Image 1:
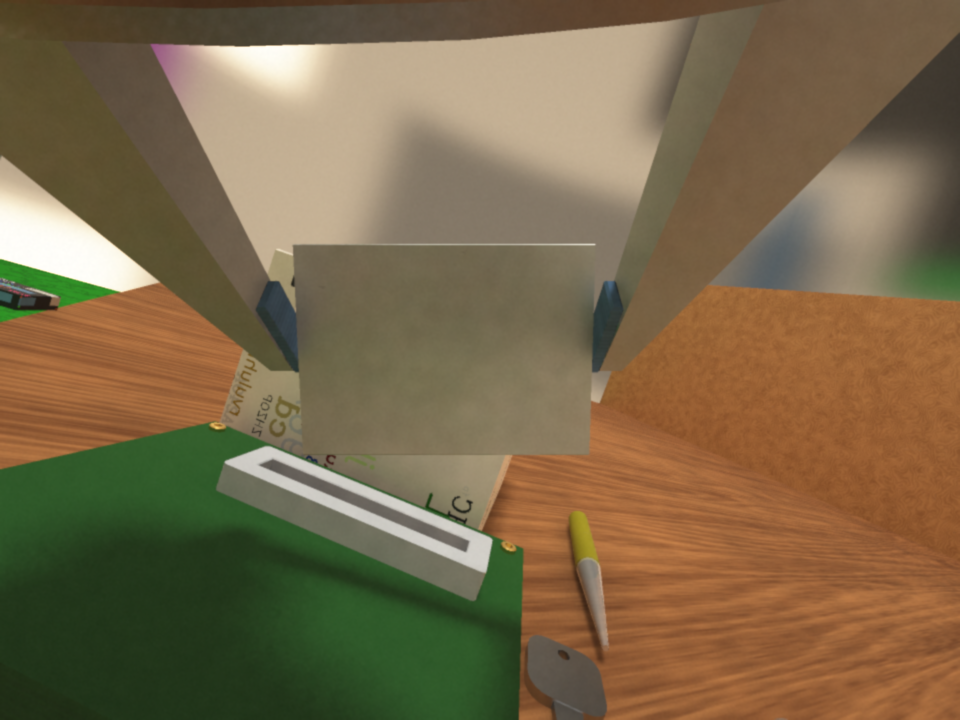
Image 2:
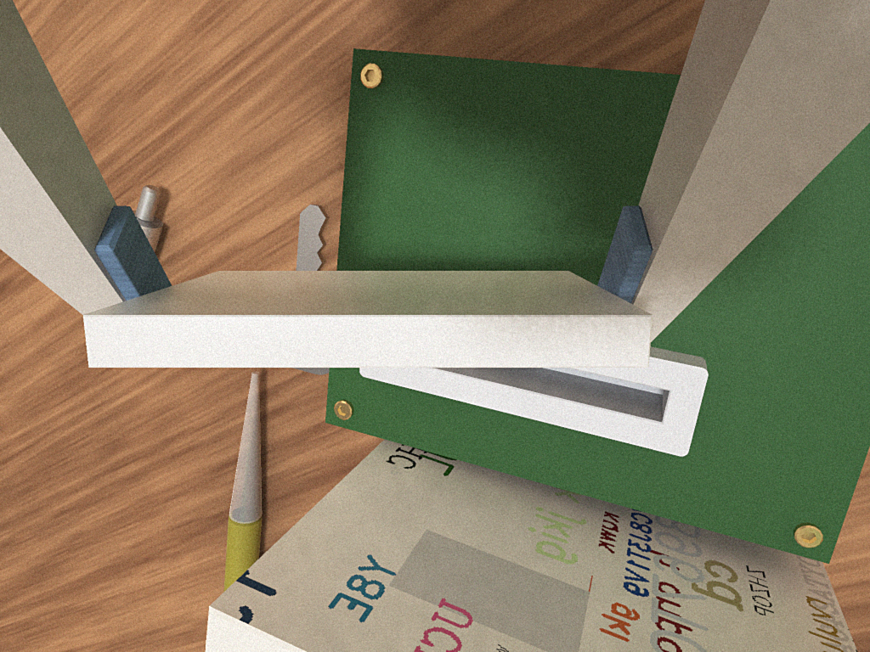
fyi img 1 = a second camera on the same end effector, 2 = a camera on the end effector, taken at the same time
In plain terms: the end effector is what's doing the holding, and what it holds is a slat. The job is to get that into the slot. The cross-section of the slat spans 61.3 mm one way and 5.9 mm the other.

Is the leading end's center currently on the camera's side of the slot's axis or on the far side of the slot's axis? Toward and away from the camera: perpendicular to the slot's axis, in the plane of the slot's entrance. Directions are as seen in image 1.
camera's side
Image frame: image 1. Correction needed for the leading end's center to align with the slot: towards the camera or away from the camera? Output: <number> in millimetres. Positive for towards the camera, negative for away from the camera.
-23.9
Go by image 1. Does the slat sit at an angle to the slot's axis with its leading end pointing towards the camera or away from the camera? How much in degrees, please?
away, 2°
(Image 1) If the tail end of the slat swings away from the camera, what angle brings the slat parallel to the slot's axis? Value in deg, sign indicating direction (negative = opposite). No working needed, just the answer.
2
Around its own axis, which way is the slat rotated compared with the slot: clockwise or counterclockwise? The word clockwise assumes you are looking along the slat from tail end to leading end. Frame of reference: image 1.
counterclockwise
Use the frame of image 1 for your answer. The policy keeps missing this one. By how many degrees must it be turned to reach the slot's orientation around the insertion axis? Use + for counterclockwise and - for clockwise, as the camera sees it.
-8°
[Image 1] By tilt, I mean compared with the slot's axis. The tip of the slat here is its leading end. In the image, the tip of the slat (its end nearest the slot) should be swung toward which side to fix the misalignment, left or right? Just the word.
left
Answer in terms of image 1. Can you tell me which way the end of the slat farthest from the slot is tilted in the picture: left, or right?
Left
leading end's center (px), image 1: (447, 450)
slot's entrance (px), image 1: (364, 502)
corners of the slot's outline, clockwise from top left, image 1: (257, 464), (273, 458), (470, 539), (466, 551)
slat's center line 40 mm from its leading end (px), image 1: (445, 266)
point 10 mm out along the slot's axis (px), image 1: (375, 469)
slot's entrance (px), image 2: (516, 372)
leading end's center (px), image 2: (394, 287)
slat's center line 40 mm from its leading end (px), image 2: (371, 333)
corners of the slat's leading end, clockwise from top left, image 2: (219, 270), (567, 270), (566, 303), (222, 303)
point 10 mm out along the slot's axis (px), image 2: (506, 387)
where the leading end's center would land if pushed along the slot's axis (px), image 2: (445, 264)
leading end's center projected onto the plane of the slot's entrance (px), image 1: (405, 567)
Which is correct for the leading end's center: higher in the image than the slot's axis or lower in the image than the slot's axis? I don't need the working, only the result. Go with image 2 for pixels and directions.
higher
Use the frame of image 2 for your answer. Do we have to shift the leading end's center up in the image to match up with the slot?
no
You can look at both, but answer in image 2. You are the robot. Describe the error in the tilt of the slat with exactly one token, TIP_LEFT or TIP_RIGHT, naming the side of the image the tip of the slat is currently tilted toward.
TIP_LEFT
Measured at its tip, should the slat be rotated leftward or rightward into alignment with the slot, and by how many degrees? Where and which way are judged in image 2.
Rightward, 20°
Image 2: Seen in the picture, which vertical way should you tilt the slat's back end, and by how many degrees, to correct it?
Down, 3°
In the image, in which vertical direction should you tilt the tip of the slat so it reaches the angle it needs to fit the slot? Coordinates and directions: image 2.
Up
